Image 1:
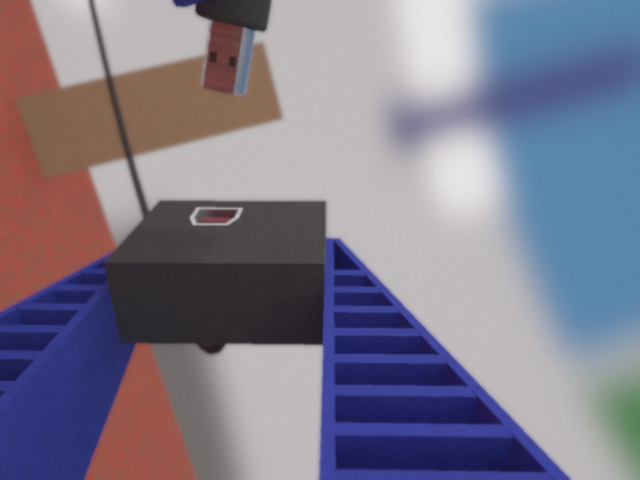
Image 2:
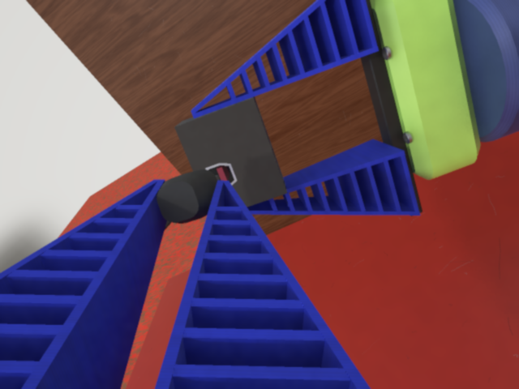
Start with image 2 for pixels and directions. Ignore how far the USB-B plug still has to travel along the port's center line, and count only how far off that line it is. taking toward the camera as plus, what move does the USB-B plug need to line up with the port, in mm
-3 mm
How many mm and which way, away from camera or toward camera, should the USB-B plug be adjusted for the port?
3 mm away from the camera.
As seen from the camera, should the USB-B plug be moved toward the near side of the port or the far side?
far
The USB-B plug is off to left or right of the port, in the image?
Left
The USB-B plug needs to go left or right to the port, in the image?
Right
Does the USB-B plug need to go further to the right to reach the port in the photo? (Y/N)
Y
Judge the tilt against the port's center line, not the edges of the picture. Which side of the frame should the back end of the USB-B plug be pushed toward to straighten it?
Right
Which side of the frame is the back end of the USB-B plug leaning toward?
Left
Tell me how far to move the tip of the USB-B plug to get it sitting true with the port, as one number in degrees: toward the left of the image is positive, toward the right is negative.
12.6°
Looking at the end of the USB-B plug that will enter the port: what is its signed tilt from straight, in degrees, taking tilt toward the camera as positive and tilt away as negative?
-5.6°
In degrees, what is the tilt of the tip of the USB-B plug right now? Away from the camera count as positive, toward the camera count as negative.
+5.6°
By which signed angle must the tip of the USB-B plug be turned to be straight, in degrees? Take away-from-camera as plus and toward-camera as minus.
-5.6°
